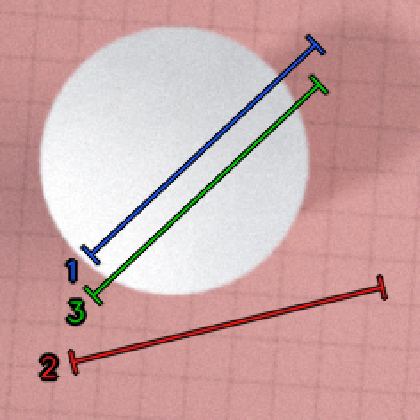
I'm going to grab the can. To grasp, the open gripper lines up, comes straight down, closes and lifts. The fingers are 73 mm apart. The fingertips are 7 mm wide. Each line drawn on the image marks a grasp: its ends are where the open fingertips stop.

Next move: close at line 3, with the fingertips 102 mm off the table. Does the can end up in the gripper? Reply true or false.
true
